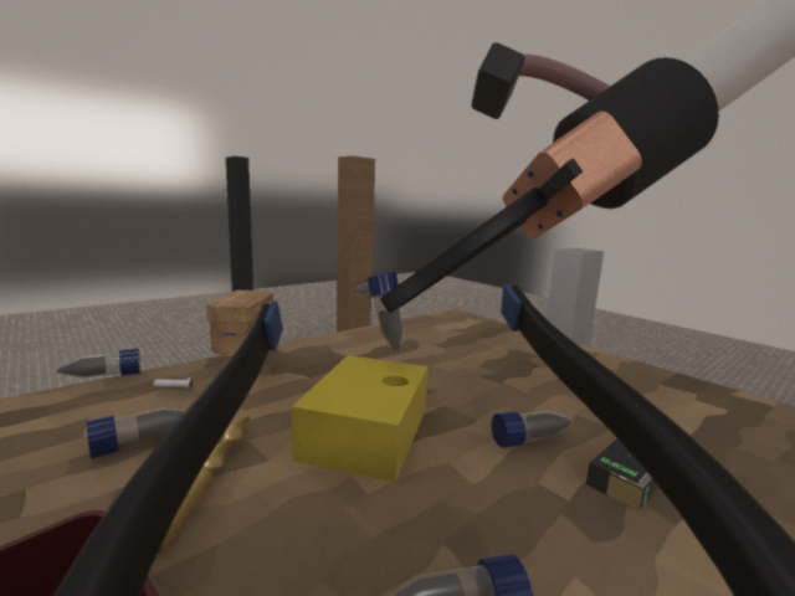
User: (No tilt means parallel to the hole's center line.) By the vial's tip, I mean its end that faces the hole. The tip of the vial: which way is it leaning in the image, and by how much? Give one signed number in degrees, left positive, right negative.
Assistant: -14°
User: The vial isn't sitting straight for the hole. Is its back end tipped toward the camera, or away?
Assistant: Away
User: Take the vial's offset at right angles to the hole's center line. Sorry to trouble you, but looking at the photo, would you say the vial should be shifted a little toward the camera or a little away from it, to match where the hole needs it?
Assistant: toward
